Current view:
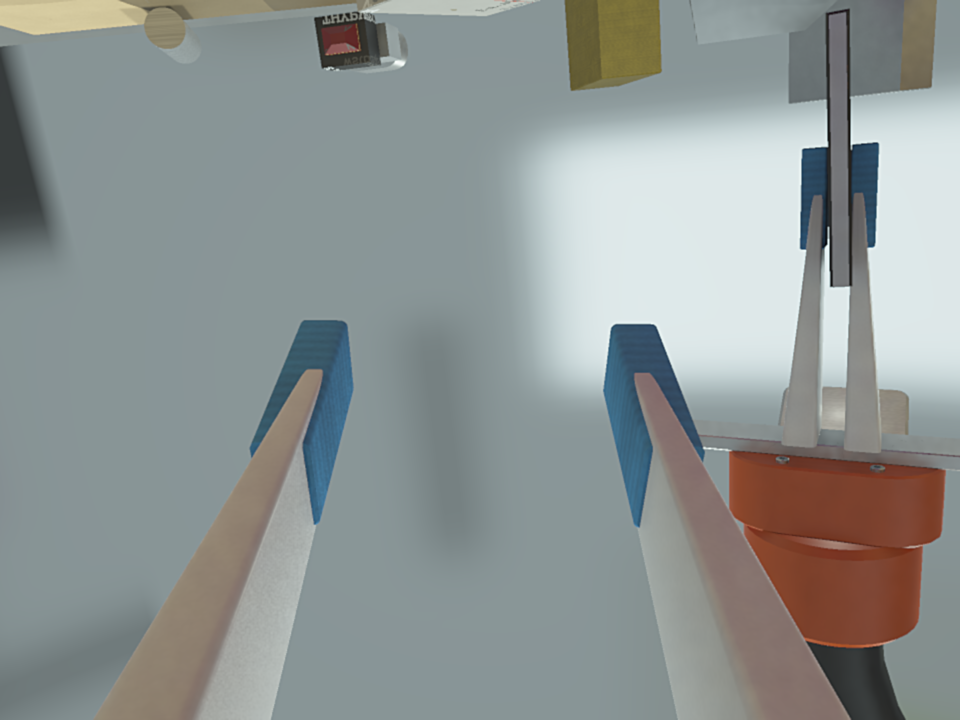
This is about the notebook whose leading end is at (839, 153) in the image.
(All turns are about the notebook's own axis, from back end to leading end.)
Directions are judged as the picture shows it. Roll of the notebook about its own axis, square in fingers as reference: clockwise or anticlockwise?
Anticlockwise

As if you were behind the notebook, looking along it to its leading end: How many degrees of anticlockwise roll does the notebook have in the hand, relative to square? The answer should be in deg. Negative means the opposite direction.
-2.2

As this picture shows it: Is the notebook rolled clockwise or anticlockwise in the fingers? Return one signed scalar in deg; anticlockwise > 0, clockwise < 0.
+2.2
